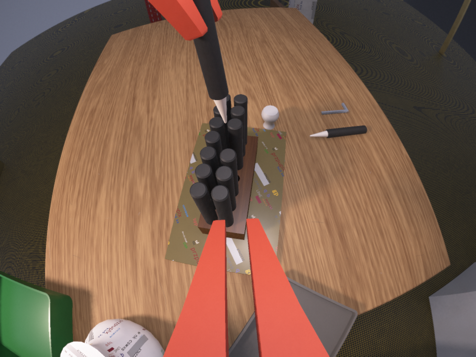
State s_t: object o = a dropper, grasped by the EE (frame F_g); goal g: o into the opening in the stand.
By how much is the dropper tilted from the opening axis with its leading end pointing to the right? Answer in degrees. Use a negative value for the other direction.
5
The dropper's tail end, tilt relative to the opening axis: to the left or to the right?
Left
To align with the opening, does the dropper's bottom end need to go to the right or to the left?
Right
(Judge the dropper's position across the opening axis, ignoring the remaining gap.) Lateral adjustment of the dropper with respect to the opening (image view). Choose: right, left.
Right
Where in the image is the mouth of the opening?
(235, 178)
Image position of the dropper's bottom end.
(225, 122)
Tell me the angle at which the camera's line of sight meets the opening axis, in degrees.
27 degrees
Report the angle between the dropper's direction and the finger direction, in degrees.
18 degrees
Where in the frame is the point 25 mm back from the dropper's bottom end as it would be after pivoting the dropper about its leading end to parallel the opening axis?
(222, 96)
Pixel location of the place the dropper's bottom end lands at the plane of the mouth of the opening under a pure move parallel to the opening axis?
(232, 178)
